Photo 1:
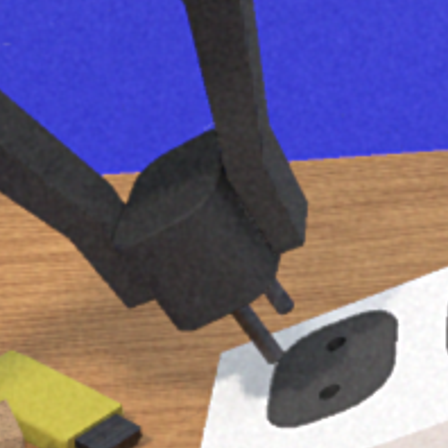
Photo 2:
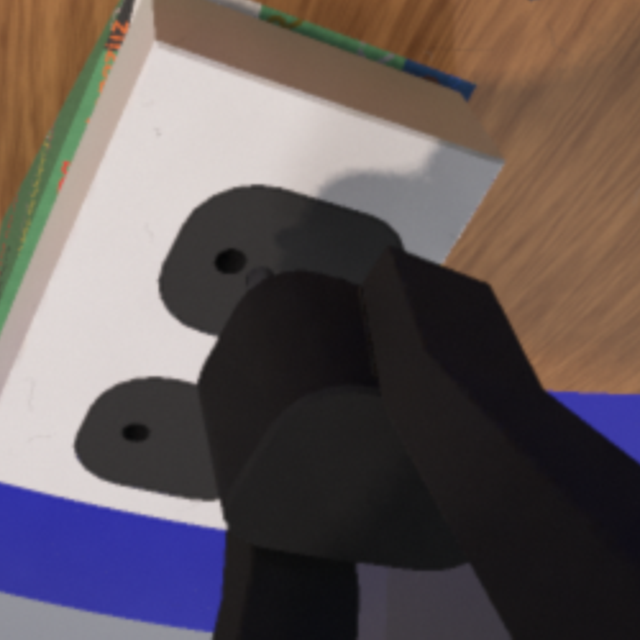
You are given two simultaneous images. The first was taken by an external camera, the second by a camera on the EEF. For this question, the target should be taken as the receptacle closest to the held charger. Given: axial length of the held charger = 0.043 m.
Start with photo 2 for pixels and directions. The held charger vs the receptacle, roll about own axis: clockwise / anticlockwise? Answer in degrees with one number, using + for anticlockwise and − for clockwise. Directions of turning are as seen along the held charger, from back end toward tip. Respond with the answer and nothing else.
-2
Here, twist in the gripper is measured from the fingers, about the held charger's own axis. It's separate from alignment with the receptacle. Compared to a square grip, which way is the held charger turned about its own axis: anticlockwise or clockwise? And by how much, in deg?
0 degrees
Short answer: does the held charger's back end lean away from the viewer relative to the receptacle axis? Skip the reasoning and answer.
no
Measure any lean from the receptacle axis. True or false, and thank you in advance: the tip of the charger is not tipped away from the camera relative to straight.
False
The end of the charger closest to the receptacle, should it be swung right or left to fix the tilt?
It should be swung right.
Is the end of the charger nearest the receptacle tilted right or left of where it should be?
left
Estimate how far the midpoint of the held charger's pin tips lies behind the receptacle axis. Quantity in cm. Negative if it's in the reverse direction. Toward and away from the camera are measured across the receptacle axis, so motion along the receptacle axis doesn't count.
-0.48
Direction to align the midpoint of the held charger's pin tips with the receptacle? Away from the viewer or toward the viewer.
away
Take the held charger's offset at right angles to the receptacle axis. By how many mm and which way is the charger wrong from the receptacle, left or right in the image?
4.0 mm right
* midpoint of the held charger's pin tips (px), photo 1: (282, 333)
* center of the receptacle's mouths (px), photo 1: (332, 367)
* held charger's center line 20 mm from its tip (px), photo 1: (231, 265)
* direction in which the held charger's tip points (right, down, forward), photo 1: [0.55, 0.73, 0.41]
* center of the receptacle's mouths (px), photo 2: (283, 276)
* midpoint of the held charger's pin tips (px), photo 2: (315, 294)
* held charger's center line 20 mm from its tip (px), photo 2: (349, 375)
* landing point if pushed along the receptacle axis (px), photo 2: (302, 247)
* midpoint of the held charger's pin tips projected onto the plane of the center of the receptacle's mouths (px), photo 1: (306, 376)
